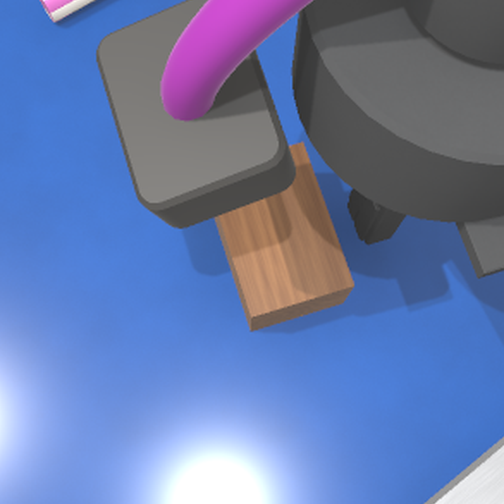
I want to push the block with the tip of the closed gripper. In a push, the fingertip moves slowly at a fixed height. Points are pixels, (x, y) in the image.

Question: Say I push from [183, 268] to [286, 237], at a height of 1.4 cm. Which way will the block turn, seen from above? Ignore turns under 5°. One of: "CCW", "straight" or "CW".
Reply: straight
